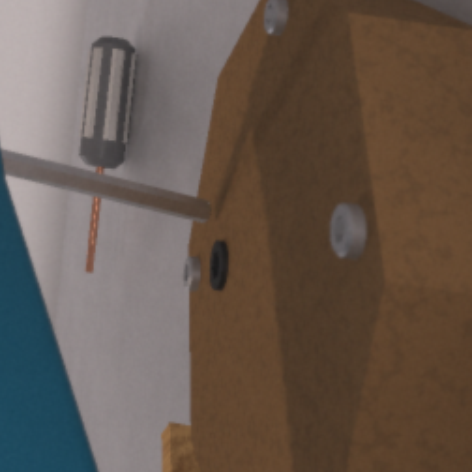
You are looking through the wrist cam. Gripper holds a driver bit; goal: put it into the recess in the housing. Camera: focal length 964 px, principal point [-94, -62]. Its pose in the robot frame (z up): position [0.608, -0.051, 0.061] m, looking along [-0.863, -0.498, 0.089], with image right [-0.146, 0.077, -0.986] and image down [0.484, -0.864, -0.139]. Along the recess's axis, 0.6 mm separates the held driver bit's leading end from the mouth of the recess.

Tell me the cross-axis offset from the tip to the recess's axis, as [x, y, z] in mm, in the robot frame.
[10.2, -1.6, 0.0]
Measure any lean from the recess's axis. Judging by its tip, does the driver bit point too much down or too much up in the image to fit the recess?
down
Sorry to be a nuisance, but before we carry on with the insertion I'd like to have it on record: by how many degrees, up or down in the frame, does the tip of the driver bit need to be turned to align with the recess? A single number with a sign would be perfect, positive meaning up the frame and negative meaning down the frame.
+3.8°
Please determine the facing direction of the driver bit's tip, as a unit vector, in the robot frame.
[-0.15, -0.24, -0.96]
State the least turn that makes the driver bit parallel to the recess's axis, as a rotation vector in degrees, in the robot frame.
[14, -9, 0]
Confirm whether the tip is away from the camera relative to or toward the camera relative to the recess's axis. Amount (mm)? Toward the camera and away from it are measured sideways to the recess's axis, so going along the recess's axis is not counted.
Away, 6.2 mm
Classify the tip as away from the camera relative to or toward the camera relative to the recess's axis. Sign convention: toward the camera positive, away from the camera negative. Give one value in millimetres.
-6.2
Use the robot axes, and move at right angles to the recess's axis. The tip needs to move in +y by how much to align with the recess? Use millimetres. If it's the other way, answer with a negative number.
-1.6
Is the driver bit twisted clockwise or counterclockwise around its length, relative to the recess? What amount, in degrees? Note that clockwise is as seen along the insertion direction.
Hard to tell from this view: probably between 5.0° clockwise and 31.0° counterclockwise. A closer look or another angle would help.
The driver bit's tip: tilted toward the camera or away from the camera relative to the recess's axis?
Away
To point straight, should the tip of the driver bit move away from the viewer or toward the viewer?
toward
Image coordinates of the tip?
[206, 211]
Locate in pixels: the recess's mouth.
[215, 264]
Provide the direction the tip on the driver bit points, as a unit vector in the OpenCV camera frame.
[0.95, 0.27, 0.16]
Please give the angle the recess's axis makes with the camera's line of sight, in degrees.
75.6°
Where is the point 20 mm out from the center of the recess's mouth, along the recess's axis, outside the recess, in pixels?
[93, 244]
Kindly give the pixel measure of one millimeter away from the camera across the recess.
1.6
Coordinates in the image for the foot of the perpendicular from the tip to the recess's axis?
[211, 264]
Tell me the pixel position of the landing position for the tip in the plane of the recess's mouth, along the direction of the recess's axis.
[210, 212]
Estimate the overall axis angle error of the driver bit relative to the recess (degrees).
16.3°
